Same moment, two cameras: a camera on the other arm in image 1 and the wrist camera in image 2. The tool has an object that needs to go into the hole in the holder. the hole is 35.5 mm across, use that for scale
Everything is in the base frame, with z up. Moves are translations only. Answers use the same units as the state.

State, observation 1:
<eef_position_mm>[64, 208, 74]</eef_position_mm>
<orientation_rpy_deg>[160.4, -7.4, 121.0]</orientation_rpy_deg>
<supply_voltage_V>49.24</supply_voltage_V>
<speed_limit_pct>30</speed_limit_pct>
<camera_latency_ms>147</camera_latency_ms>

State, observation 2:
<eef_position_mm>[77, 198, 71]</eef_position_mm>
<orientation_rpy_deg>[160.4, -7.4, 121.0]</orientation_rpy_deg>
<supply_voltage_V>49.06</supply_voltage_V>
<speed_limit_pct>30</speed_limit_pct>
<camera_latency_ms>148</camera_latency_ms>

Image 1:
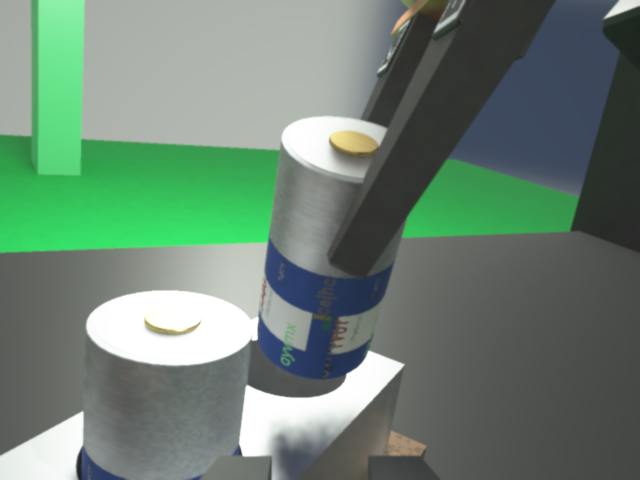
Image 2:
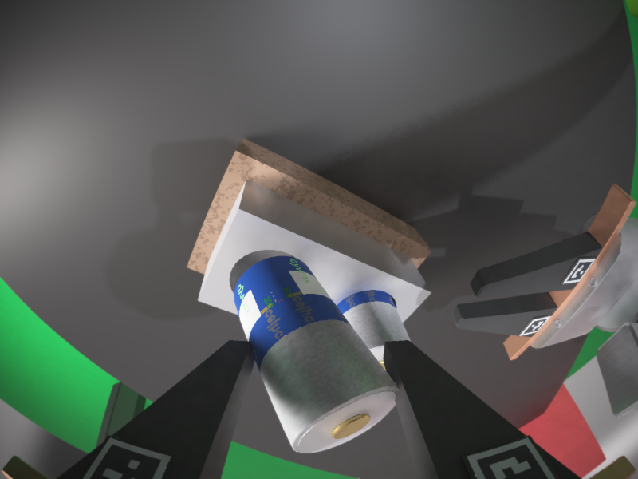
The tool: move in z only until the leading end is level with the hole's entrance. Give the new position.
[77, 198, 59]
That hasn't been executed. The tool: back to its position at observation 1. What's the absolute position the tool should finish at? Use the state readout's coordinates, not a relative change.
[64, 208, 74]
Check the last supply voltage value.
49.06 V
